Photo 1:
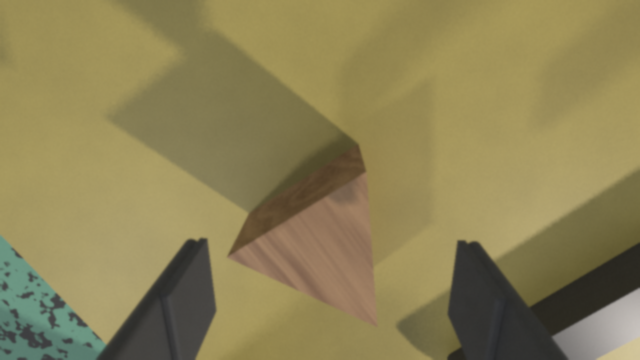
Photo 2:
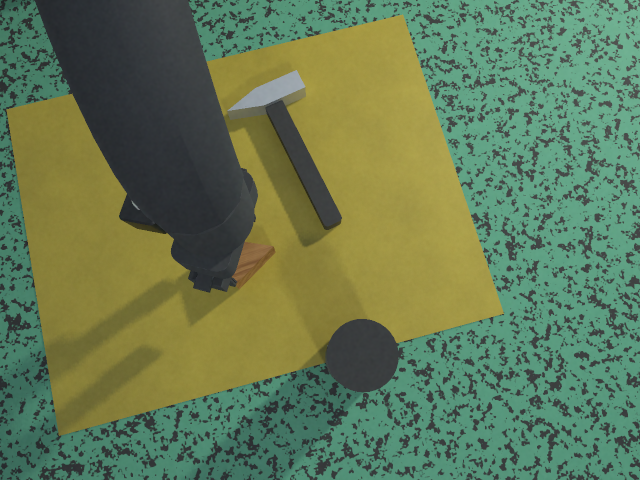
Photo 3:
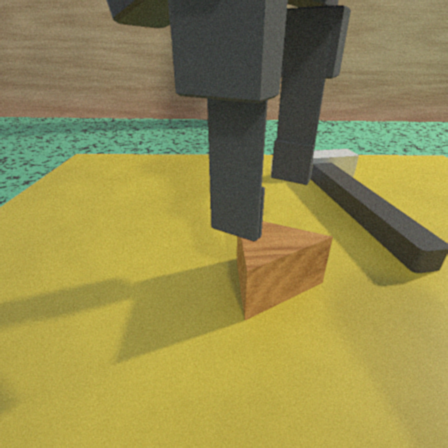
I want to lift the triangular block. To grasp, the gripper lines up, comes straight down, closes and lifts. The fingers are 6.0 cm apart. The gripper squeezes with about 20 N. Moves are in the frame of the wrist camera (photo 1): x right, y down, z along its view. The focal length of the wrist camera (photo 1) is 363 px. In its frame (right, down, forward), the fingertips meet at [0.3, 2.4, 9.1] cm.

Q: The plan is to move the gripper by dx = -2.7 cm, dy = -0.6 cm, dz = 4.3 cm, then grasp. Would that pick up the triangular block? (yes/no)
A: no

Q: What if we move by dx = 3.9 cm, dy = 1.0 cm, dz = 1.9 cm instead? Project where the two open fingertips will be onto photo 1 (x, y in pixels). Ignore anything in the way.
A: [359, 291] and [559, 293]

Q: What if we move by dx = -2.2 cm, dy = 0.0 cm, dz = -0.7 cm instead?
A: [111, 282] and [366, 285]
